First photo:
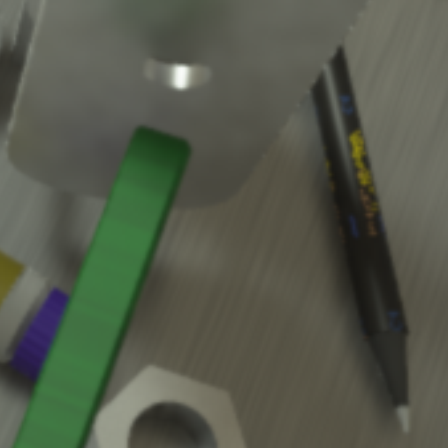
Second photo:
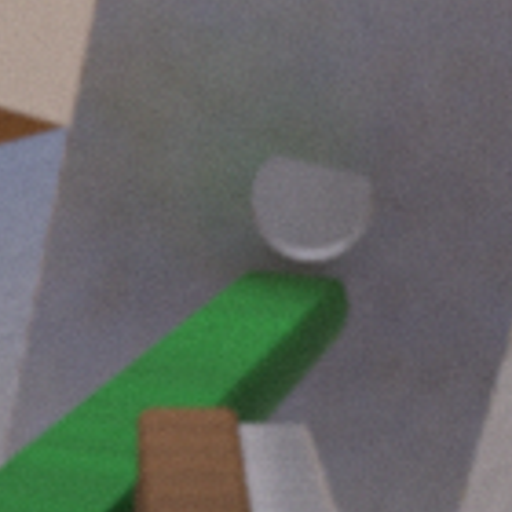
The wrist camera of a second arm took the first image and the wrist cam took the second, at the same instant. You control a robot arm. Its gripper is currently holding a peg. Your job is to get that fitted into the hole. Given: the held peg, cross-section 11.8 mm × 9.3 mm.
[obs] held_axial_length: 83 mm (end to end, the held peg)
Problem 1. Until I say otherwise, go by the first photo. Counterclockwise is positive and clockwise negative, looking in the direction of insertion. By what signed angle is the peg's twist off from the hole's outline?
+11°

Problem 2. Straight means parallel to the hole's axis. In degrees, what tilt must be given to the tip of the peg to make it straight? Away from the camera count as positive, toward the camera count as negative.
-2°

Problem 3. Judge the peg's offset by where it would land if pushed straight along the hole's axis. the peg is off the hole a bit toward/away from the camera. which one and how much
away, 8.8 mm

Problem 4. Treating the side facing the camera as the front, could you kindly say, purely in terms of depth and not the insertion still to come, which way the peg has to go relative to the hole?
Toward the front

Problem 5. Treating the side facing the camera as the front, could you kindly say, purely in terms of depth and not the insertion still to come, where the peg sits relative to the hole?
Behind it

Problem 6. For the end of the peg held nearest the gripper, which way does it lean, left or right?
left

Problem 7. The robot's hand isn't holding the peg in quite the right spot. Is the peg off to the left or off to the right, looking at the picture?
It's off to the left.
